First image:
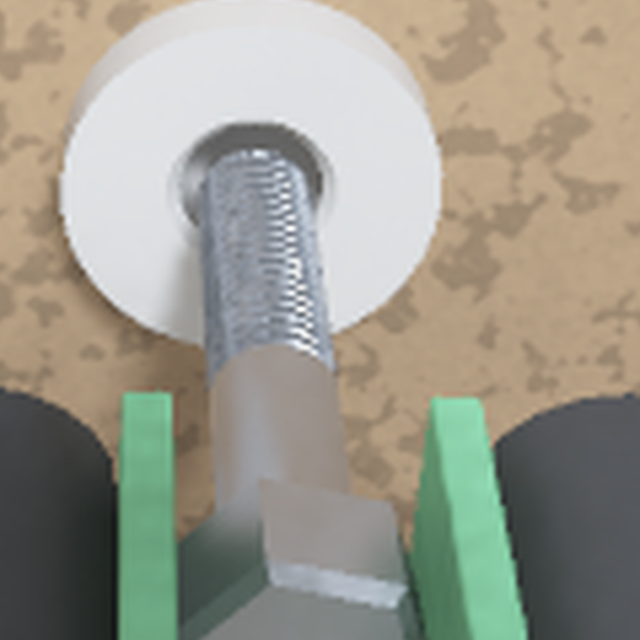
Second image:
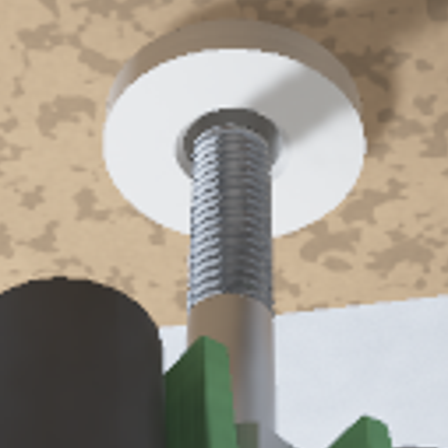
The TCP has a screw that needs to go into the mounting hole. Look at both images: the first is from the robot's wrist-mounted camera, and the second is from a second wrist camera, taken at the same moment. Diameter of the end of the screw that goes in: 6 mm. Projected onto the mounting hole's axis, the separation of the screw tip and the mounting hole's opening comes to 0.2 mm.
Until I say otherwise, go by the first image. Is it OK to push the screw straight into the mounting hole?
Yes. It's lined up and straight, so slide it straight in.
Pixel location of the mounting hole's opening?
[251, 194]
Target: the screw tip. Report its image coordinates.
[253, 195]
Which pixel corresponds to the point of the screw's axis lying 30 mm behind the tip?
[295, 606]
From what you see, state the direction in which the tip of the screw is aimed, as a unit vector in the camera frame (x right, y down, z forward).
[0.00, -0.43, 0.90]
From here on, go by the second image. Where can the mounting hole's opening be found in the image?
[232, 150]
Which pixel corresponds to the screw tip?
[231, 151]
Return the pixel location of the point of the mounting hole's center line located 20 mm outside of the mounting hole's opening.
[231, 357]
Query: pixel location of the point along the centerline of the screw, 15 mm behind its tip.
[230, 301]
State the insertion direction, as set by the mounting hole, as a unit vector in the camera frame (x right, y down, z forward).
[0.08, -0.63, 0.77]
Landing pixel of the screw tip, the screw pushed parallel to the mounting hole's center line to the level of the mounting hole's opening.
[231, 150]
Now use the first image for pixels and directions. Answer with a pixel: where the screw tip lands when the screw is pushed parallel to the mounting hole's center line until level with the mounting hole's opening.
[253, 193]
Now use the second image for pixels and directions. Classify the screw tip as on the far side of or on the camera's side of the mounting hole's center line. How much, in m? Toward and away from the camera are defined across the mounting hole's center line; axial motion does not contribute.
0.0000 m
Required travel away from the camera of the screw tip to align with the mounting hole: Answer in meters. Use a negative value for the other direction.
0.0000
